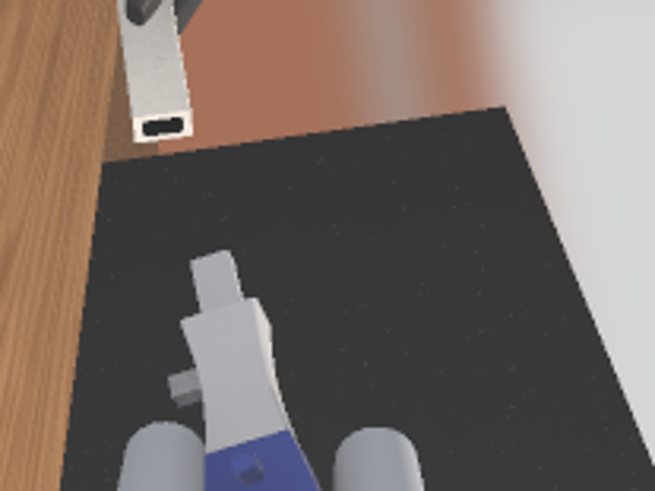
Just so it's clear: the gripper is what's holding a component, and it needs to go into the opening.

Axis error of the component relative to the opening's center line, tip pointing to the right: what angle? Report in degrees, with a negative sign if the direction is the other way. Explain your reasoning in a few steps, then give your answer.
Tip at (211, 259)
20 mm back along its center line: (247, 418)
If it were straight, that would be at (239, 420)
The difference has a component of 8.2 px to the right
At about 9.09 px/mm, that's 8.2 / 9.09 = 0.9 mm
Its tail end leans asin(0.9 / 20) = 3° that way, so its tip points to the left
=> -3

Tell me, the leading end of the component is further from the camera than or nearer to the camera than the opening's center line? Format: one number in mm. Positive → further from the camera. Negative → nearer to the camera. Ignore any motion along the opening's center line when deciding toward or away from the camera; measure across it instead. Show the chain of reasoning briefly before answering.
Tip at (211, 259), opening at (163, 126)
Gap along the axis ≈ 25.8 mm
Pushed straight in, it lands at (183, 91)
Its miss has a component of 31.9 px nearer to the camera
Scale that way ≈ 4.26 px/mm
Offset = 31.9 / 4.26 = 7.5 mm
=> -7.5

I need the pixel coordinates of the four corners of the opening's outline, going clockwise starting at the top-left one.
(142, 122), (182, 116), (183, 131), (144, 136)

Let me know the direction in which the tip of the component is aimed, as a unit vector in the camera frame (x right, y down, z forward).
[-0.22, -0.76, 0.61]

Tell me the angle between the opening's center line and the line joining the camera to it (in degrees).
55 degrees

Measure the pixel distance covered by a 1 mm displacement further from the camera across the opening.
4.1

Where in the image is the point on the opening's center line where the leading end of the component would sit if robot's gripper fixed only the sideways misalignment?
(188, 292)
